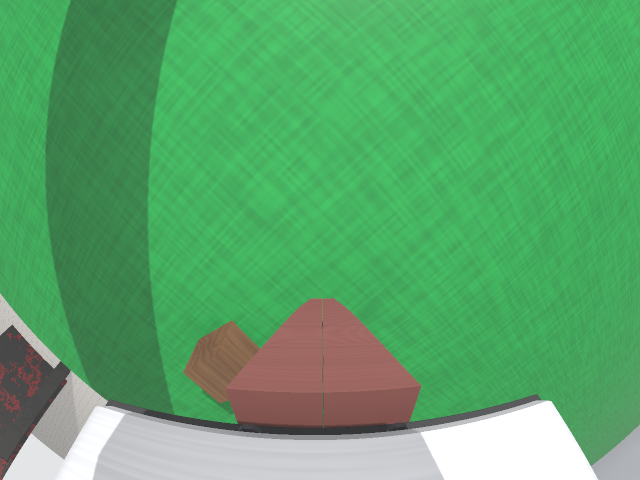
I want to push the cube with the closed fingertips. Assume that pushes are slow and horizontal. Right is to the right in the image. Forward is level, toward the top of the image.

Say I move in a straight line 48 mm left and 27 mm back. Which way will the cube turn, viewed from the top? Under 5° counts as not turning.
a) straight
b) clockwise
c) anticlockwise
c

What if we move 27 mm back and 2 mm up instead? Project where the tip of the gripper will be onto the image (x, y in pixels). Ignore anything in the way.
[322, 359]

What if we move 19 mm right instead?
[367, 311]

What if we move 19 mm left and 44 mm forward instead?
[270, 213]

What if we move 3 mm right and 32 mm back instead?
[327, 364]
